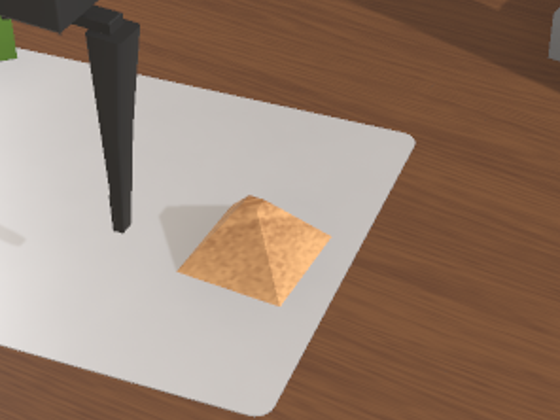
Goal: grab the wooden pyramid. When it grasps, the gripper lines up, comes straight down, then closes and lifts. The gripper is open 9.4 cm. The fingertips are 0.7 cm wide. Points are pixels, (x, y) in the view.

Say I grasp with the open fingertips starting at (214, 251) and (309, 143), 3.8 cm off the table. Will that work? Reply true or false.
false
